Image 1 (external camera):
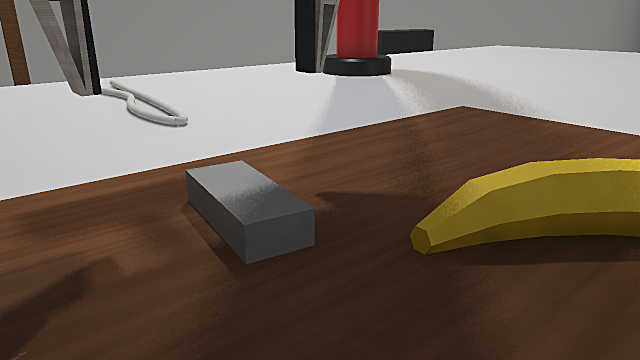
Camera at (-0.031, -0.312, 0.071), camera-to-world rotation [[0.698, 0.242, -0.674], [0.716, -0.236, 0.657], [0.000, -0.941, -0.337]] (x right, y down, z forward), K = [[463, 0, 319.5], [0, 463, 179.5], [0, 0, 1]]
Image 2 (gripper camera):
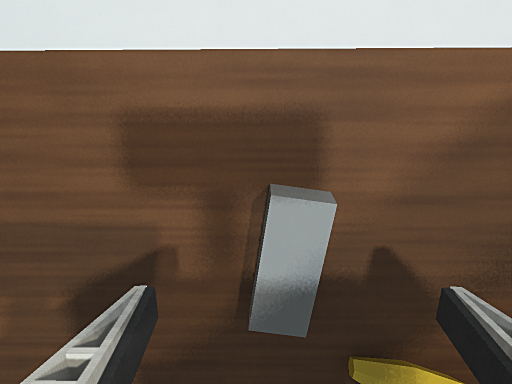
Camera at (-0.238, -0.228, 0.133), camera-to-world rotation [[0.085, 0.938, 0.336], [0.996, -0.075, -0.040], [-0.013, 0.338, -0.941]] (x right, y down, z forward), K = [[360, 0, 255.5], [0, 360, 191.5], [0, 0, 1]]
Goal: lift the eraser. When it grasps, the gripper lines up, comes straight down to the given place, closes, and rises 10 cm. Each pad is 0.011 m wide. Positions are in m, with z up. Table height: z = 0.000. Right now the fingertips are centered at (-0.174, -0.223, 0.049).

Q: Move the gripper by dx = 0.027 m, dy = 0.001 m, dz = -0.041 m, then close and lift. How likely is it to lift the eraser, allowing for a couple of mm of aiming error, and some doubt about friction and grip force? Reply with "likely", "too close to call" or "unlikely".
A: likely

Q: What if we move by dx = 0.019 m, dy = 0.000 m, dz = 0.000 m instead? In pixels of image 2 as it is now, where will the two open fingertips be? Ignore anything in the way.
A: (168, 355) and (432, 357)

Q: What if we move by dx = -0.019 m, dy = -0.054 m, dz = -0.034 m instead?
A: (23, 208) and (242, 208)

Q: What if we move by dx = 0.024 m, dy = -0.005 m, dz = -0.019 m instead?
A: (170, 327) and (393, 328)

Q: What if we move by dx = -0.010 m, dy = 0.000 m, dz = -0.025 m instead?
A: (172, 229) and (405, 229)

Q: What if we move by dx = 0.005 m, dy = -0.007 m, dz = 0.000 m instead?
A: (136, 317) and (411, 319)
